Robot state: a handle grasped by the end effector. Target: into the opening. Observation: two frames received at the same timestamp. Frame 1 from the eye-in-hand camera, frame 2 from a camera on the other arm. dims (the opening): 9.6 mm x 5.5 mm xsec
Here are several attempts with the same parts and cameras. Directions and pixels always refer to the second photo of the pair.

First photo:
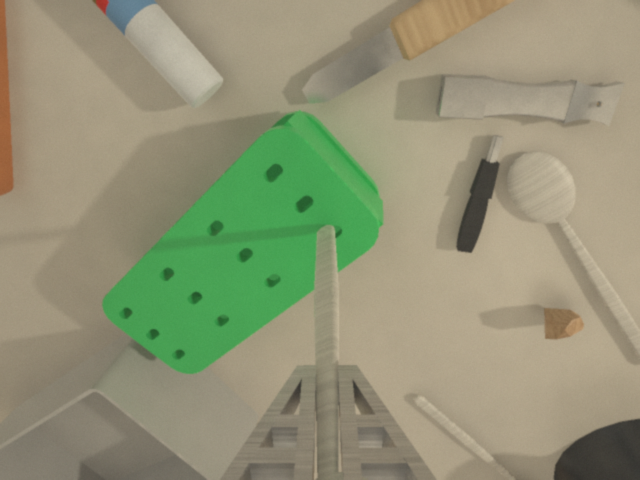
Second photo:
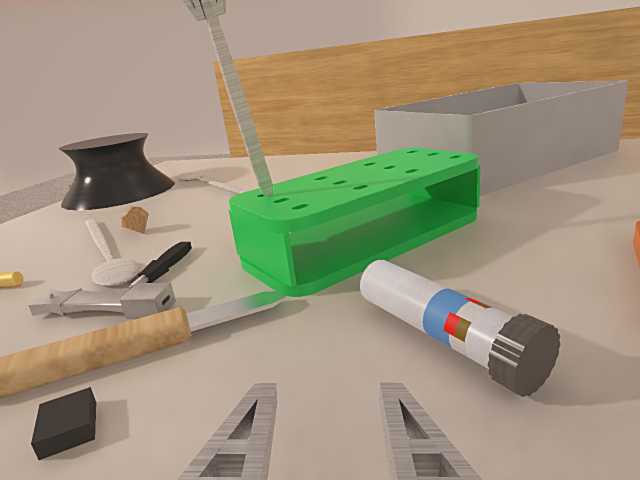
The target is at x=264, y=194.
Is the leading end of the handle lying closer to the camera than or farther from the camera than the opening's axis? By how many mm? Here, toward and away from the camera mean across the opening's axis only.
closer, 3.4 mm

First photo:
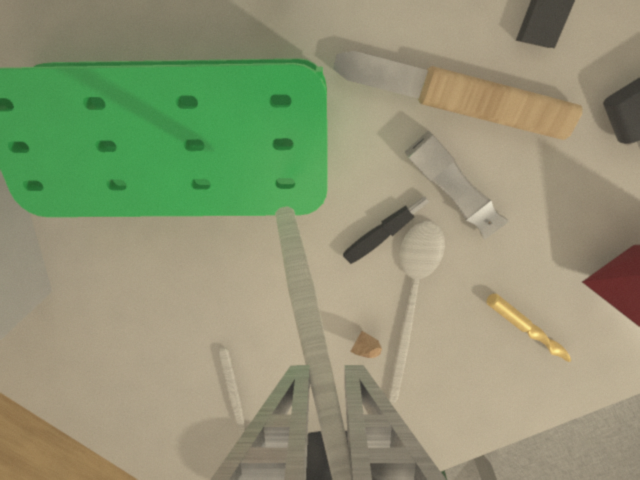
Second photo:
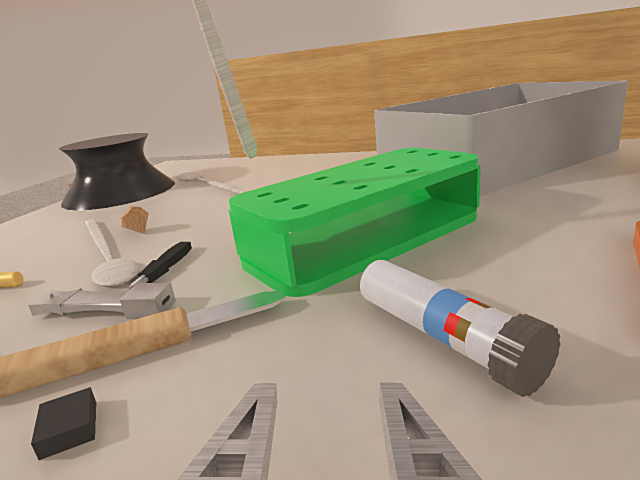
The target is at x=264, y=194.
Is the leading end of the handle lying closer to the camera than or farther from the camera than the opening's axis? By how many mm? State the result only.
farther, 3.1 mm

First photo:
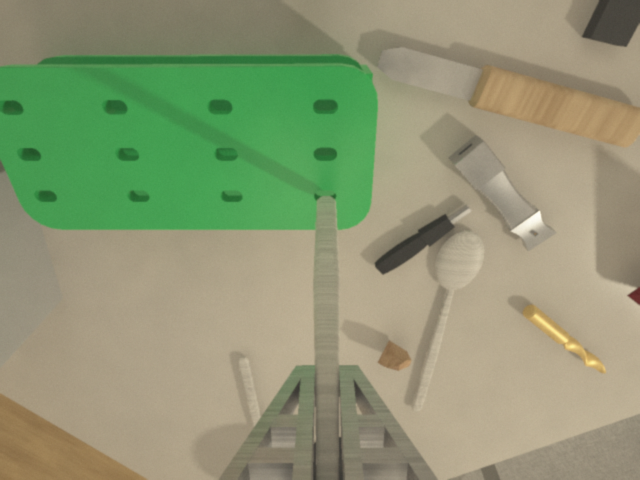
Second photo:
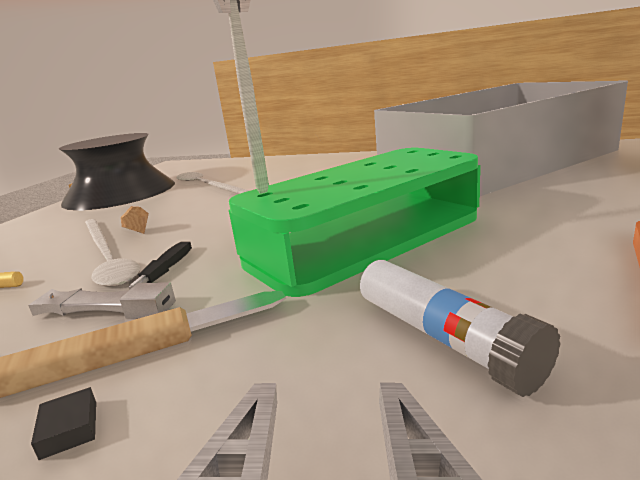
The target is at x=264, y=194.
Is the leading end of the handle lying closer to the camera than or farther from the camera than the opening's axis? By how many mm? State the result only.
farther, 0.1 mm

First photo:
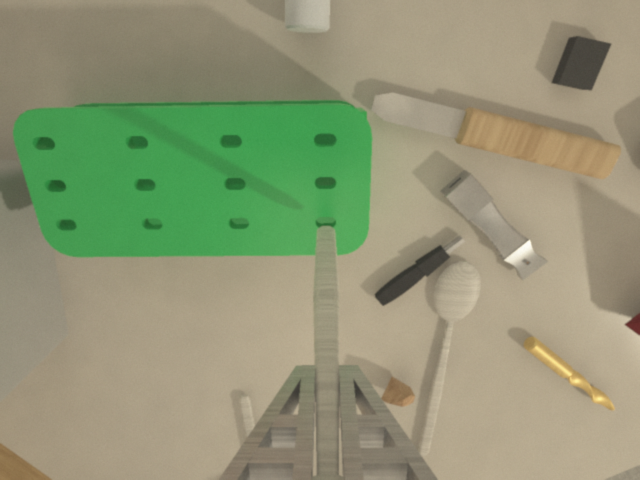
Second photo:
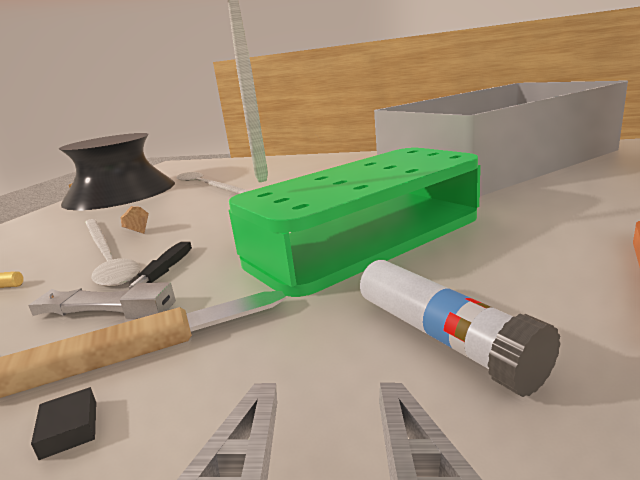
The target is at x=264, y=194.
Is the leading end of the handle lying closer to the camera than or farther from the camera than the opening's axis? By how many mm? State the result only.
0.0 mm

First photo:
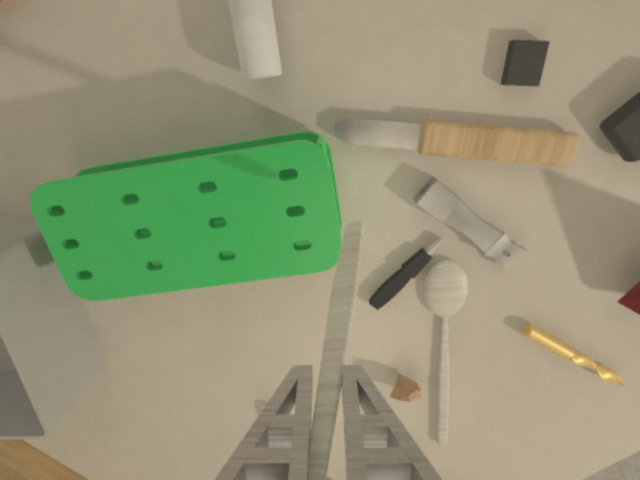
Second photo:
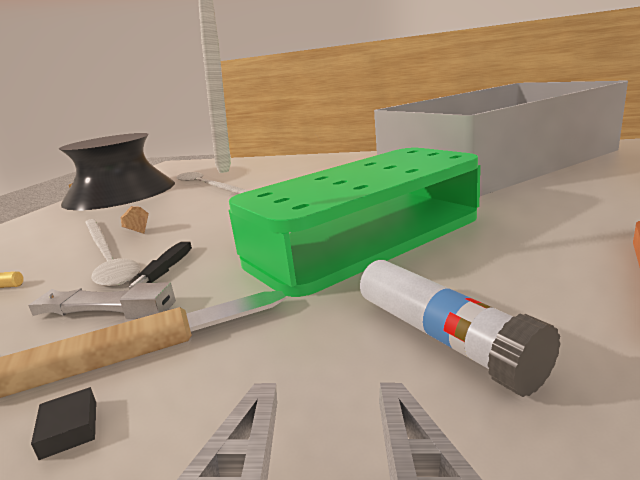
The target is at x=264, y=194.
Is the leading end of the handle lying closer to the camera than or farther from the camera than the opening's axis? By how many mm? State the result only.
closer, 26.2 mm
